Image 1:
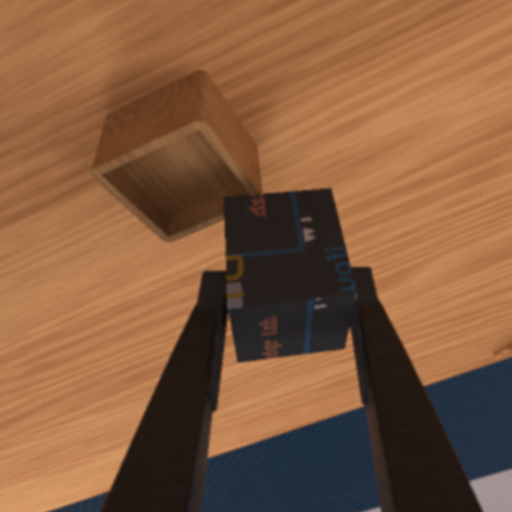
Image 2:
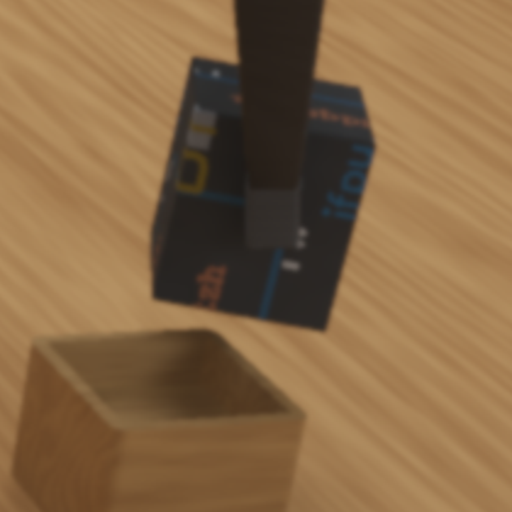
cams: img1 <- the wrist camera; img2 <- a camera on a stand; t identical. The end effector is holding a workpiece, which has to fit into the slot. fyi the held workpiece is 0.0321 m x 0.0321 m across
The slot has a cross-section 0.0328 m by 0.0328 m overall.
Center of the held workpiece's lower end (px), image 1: (278, 225)
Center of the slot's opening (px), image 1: (182, 188)
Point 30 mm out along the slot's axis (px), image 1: (177, 266)
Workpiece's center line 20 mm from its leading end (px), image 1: (285, 277)
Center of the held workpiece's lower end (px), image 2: (234, 284)
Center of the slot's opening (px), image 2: (166, 376)
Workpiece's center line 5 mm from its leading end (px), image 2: (240, 259)
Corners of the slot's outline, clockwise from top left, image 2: (46, 342), (206, 334), (291, 412), (123, 423)
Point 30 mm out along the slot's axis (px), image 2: (195, 221)
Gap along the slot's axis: 7.9 mm
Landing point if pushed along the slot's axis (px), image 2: (227, 322)
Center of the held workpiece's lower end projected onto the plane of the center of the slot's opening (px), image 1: (276, 207)
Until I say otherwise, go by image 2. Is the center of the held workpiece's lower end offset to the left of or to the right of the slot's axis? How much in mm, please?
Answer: 8.9 mm right
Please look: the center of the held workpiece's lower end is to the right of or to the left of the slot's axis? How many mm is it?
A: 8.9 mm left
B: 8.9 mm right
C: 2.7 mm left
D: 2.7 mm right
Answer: B
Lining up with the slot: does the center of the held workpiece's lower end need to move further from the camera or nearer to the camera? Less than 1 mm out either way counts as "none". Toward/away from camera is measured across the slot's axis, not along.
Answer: Nearer
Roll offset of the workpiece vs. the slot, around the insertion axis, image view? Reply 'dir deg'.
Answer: cw 25.3
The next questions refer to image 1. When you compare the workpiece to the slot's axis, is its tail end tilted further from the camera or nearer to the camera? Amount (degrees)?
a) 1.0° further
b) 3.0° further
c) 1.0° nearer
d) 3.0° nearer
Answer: b
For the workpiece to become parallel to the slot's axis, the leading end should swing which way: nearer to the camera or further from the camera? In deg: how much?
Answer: 3.0° further
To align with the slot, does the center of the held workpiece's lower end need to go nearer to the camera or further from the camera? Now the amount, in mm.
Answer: 10.4 mm nearer
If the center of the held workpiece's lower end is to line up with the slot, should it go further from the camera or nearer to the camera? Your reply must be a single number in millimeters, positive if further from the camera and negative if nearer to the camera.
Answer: -10.4
